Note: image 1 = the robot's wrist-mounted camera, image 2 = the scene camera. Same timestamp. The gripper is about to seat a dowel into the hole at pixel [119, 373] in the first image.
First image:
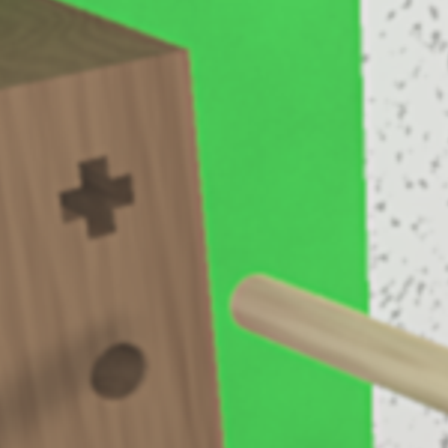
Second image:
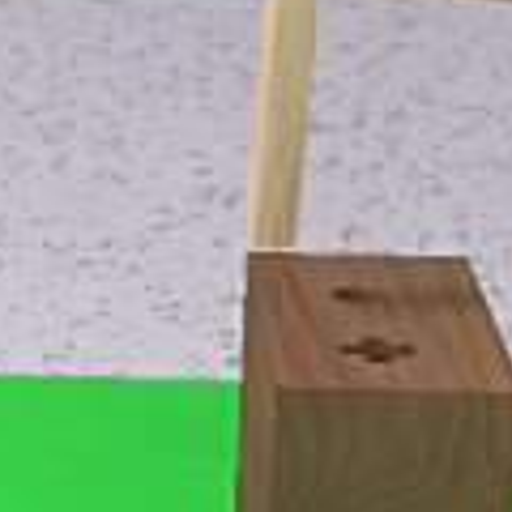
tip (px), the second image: (270, 238)
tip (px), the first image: (254, 302)
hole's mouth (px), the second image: (360, 294)
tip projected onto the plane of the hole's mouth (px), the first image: (203, 276)
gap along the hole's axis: 9 mm

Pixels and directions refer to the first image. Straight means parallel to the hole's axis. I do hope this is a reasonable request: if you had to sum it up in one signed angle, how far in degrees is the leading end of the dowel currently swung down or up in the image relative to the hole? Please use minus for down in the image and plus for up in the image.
-3°

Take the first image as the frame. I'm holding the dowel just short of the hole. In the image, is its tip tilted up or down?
Down

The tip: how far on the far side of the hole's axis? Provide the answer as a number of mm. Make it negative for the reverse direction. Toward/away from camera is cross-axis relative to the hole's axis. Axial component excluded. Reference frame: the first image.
3
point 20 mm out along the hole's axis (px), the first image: (237, 444)
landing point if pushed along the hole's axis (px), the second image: (266, 313)
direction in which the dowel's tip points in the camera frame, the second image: [-0.06, 0.91, 0.42]

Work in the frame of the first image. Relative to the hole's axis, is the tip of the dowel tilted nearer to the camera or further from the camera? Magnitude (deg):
further, 5°

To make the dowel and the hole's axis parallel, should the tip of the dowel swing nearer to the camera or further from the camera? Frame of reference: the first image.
nearer
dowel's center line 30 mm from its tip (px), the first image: (447, 380)
